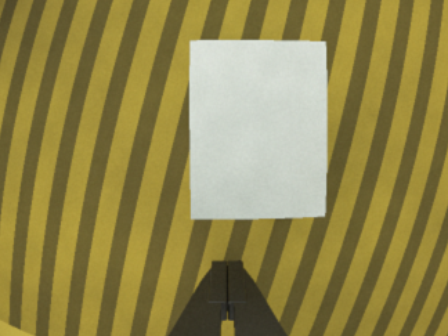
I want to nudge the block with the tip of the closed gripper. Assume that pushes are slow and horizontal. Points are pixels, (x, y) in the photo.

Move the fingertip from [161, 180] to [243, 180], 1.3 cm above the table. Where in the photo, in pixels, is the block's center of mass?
[252, 126]

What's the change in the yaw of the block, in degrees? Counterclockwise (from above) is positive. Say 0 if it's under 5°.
43
